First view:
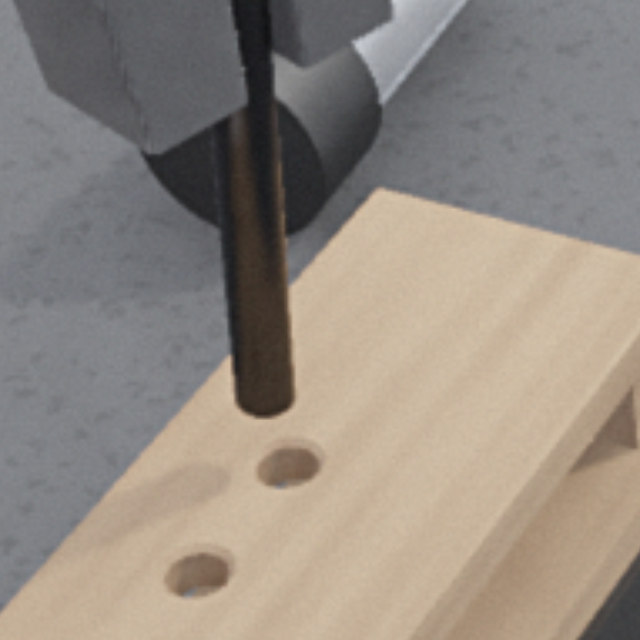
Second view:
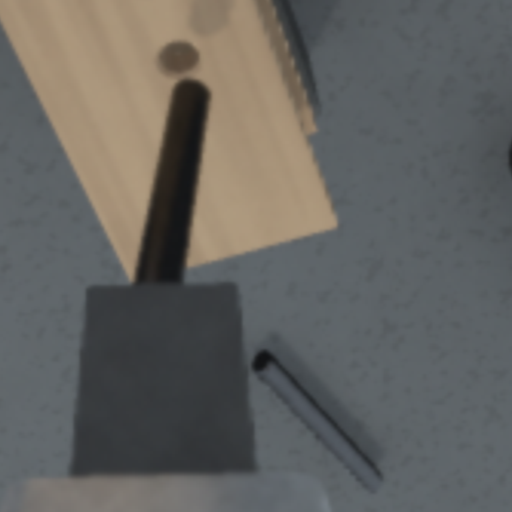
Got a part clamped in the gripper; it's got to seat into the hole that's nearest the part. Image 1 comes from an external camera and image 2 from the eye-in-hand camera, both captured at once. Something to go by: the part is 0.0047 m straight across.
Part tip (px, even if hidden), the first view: [265, 400]
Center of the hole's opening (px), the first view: [286, 462]
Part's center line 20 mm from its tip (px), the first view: [251, 214]
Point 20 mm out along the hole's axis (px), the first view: [247, 262]
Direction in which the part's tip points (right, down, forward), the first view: [-0.08, 0.65, 0.75]
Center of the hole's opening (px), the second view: [179, 59]
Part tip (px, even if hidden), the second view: [191, 92]
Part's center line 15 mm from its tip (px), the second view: [174, 192]
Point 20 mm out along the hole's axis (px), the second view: [184, 188]
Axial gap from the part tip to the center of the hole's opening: 5.7 mm
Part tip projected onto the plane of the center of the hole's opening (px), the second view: [190, 59]
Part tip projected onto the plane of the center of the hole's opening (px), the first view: [276, 455]

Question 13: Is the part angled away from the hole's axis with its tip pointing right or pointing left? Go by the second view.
Right

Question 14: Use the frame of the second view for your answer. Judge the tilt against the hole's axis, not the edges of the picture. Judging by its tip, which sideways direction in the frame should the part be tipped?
Left

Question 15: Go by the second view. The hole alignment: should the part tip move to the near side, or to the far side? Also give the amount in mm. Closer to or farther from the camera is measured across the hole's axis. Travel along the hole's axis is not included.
0.1 mm to the near side
